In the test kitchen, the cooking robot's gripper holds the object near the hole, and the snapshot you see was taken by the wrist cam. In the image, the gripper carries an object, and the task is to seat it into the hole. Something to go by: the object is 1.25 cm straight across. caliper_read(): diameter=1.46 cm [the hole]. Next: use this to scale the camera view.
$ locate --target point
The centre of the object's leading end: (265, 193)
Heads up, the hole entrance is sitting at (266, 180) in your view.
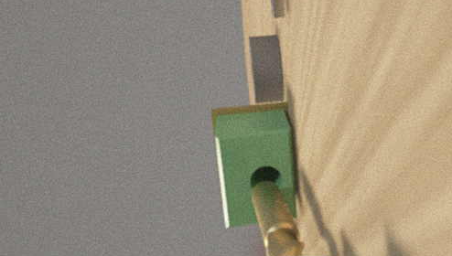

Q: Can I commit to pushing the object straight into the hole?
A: Not yet. Tilt the object's back end 4° left and 6° to the far side, pivoting on its leading end. Move the object 1.3 mm right and 2.6 mm to the near side. Then guide it straight in.

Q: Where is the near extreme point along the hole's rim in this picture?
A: (263, 166)

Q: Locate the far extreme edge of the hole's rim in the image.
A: (268, 195)

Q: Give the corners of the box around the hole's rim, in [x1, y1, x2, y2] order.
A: [250, 165, 282, 195]

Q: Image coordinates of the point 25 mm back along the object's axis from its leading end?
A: (272, 212)

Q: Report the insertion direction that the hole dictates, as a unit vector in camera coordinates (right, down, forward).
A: [-0.22, -0.28, 0.93]

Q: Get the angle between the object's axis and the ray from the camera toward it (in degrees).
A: 18

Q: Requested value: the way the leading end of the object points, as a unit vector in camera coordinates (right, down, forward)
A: [-0.27, -0.17, 0.95]

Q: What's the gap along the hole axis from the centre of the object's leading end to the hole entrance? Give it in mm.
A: 8.2 mm

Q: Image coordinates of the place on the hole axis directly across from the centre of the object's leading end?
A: (267, 187)

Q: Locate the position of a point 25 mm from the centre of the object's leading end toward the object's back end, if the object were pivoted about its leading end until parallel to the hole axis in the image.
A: (269, 218)

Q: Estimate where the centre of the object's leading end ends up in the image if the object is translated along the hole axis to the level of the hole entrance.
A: (264, 186)
